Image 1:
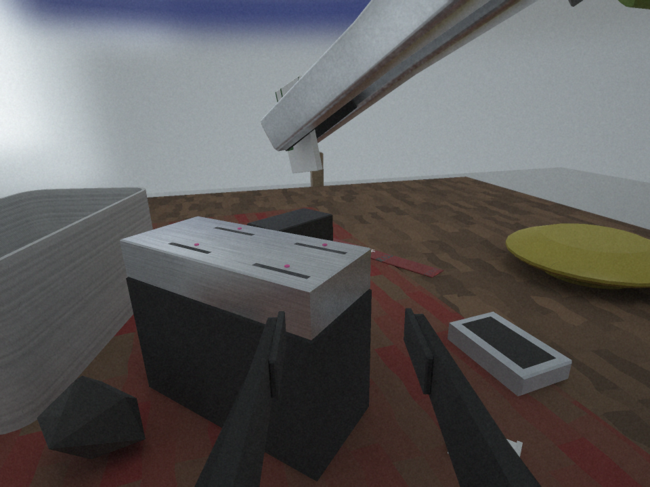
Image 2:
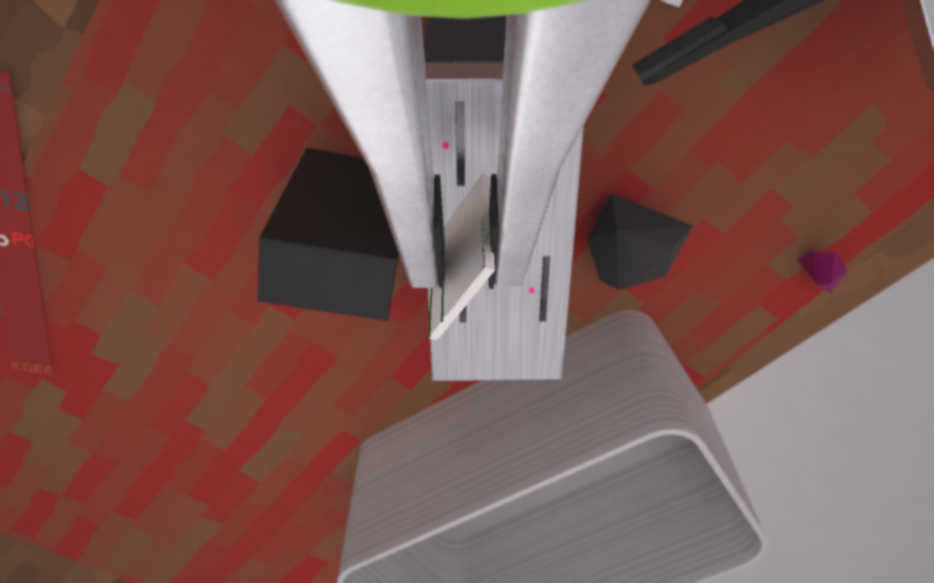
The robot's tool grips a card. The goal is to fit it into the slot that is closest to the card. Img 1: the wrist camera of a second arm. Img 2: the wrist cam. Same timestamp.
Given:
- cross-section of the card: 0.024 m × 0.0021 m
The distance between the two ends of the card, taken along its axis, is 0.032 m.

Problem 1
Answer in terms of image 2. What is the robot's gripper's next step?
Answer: Swing the card's rear end 11.7 deg towards the camera, pivoting on its leading end. Twist it 30.4 deg counterclockwise, as seen from its rear end. Shift the card 5 mm towards the camera. Then guide it straight in.
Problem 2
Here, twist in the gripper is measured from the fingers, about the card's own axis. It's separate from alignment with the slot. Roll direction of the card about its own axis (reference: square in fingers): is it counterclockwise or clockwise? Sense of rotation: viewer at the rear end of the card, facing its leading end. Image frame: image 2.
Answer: Clockwise
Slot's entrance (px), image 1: (319, 248)
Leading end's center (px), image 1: (306, 171)
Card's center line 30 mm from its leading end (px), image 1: (289, 89)
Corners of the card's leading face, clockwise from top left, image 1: (292, 173), (297, 172), (322, 169), (317, 170)
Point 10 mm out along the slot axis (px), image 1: (318, 224)
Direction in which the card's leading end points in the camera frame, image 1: [0.19, 0.96, 0.23]
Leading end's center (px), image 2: (459, 210)
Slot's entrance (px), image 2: (460, 145)
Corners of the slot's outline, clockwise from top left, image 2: (455, 100), (464, 100), (465, 186), (456, 186)
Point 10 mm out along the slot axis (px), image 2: (460, 158)
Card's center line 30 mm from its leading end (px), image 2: (459, 299)
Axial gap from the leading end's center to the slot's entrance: 30 mm
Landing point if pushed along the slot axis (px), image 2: (460, 162)
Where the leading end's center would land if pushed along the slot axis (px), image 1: (309, 246)
